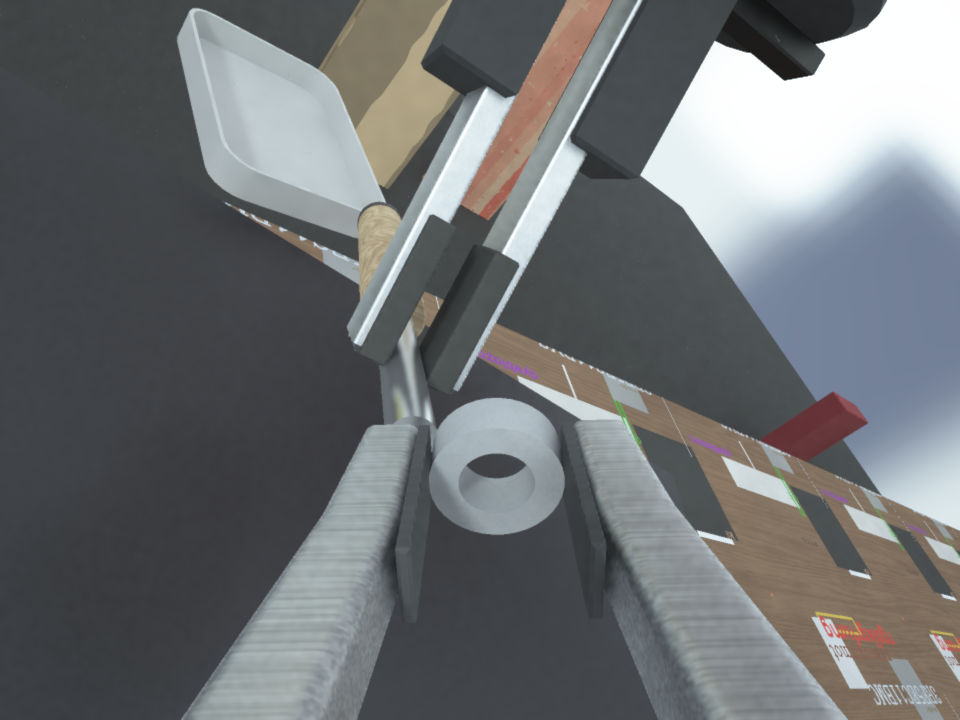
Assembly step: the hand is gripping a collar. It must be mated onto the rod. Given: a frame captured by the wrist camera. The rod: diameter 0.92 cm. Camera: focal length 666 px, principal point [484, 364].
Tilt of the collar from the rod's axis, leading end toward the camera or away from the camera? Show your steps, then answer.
Leading end at [496, 450]
10 mm back along its center line: [496, 489]
If it were straight, that would be at [508, 485]
The difference has a component of 1.9 px away from the camera
At about 5.24 px/mm, that's 1.9 / 5.24 = 0.4 mm
Its tail end leans asin(0.4 / 10) = 2° that way, so its leading end points toward the camera
=> Toward

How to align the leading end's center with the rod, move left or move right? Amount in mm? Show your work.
Leading end at [496, 450], rod at [411, 438]
Gap along the axis ≈ 8.3 mm
Pushed straight on, it lands at [487, 425]
Its miss has a component of 76.5 px right
Scale that way ≈ 5.66 px/mm
Offset = 76.5 / 5.66 = 13.5 mm
=> Left, 13.5 mm

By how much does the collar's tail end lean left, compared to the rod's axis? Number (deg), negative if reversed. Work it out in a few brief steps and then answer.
Leading end at [496, 450]
10 mm back along its center line: [496, 489]
If it were straight, that would be at [508, 485]
The difference has a component of 12.6 px left
At about 6.48 px/mm, that's 12.6 / 6.48 = 1.9 mm
Its tail end leans asin(1.9 / 10) = 11° that way, so its leading end points right
=> 11

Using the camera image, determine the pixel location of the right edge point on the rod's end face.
[437, 432]

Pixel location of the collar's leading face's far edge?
[506, 498]

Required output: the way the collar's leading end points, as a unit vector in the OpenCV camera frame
[0.01, -0.49, 0.87]

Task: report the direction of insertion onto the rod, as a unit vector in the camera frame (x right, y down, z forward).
[-0.17, -0.42, 0.89]

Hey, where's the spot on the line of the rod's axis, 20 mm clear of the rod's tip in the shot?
[422, 508]

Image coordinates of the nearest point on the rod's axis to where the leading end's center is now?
[415, 465]

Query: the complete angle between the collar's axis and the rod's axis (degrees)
11°
